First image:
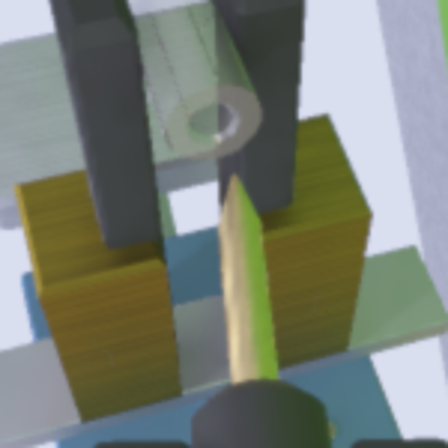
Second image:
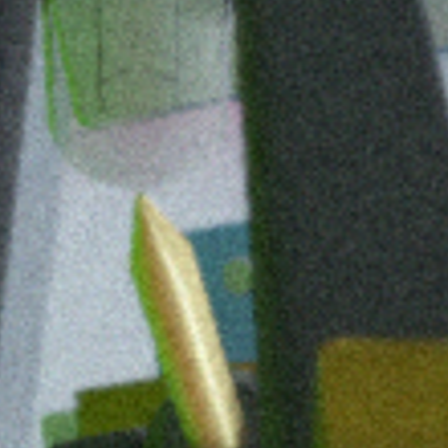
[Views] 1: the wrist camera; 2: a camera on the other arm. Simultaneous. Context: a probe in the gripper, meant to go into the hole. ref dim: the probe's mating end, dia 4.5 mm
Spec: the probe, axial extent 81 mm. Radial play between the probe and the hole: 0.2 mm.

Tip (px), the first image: [234, 177]
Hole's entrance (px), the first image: [213, 123]
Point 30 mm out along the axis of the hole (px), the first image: [295, 334]
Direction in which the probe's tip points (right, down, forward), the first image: [-0.10, -0.80, 0.59]
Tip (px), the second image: [139, 196]
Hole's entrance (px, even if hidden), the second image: [137, 108]
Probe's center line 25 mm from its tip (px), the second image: [210, 414]
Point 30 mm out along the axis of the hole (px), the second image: [141, 389]
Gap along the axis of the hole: 9 mm
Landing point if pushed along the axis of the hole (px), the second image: [138, 106]
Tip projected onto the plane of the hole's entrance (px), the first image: [213, 122]
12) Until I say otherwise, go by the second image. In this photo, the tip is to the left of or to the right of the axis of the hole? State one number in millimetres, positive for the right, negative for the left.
0
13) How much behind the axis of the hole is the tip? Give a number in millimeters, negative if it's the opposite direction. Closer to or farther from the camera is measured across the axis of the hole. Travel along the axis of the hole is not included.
0
